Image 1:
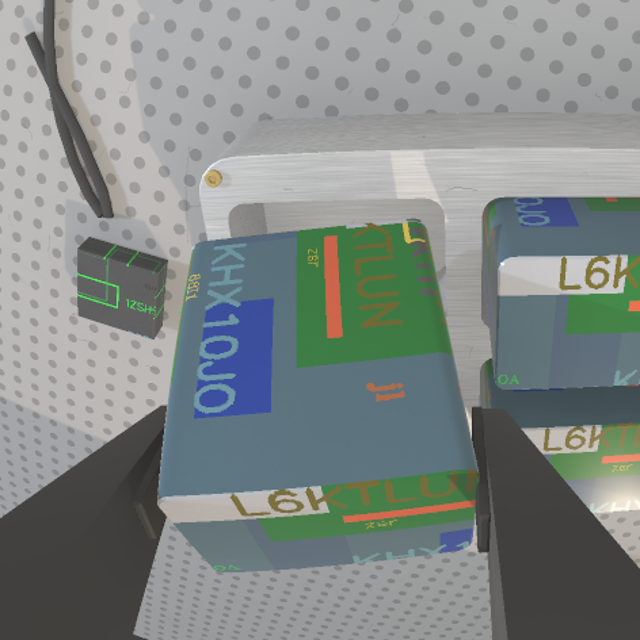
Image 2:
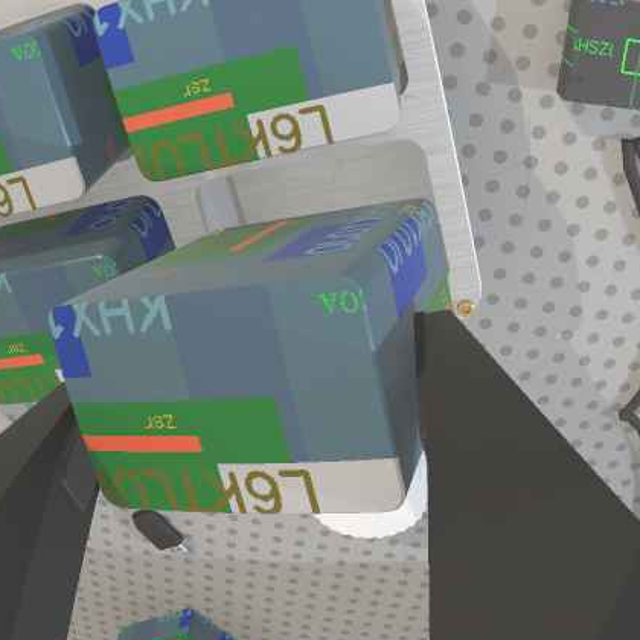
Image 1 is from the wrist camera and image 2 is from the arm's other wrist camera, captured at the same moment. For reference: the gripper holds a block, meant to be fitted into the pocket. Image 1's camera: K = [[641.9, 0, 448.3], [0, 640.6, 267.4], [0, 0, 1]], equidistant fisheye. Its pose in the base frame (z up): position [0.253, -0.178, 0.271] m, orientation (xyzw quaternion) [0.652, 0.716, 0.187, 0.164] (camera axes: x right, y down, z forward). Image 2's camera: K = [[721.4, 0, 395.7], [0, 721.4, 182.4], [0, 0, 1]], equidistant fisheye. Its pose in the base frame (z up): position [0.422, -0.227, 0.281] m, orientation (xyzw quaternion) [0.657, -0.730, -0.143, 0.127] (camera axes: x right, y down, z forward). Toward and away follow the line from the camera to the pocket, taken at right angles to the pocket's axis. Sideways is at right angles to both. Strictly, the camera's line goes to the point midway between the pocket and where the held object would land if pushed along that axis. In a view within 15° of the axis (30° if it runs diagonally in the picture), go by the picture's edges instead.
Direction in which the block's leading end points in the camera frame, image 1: [-0.16, -0.69, 0.70]
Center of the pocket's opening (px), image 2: [323, 235]
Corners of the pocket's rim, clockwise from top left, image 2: [190, 184], [421, 135], [452, 283], [239, 321]
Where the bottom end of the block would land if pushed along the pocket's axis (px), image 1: [328, 250]

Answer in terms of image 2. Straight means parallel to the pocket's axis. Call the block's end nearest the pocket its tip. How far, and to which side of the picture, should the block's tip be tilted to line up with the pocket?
14° to the left

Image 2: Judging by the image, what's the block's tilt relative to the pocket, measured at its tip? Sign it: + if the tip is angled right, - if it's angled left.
14°
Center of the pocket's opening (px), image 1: [338, 270]

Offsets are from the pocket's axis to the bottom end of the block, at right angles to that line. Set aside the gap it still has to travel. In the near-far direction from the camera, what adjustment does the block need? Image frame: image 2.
Move it nearer the camera.

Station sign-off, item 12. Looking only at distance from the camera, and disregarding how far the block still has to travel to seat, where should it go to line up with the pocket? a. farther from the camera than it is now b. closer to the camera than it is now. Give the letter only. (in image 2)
b
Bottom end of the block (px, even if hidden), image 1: [316, 286]
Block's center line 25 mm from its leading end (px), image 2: [296, 327]

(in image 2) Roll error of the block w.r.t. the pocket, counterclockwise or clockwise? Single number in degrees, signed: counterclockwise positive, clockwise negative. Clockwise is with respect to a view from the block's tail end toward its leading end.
0

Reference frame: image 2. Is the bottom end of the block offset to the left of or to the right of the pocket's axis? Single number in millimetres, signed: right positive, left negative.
4.6

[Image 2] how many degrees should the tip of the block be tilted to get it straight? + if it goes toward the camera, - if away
+11°

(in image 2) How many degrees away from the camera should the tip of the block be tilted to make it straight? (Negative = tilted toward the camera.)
-11°
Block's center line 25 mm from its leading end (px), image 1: [318, 364]
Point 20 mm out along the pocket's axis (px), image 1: [327, 307]
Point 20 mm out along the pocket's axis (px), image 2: [315, 273]
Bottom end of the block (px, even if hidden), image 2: [331, 292]
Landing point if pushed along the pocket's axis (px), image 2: [337, 254]
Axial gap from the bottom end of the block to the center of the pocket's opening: 19.6 mm

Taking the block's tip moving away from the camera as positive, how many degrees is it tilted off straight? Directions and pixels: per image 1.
-12°

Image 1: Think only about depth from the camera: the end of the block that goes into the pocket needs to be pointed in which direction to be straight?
Away from the camera

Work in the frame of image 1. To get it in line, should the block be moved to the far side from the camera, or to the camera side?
To the far side from the camera, 5.0 mm.

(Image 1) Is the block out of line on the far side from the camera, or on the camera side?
On the camera side, 5.0 mm.
